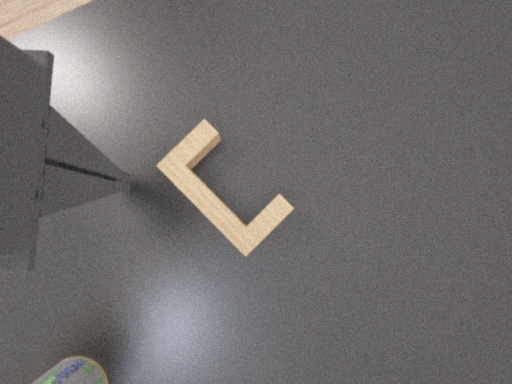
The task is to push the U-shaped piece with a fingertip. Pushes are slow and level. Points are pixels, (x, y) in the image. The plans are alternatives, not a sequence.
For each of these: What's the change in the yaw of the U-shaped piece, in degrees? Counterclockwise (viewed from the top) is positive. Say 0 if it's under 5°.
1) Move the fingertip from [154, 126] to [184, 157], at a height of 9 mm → 0
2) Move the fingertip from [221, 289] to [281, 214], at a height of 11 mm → 34
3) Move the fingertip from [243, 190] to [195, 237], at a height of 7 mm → -36
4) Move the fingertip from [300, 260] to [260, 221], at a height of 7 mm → 0
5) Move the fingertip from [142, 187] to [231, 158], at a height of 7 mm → -47
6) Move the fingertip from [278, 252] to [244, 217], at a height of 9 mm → 0
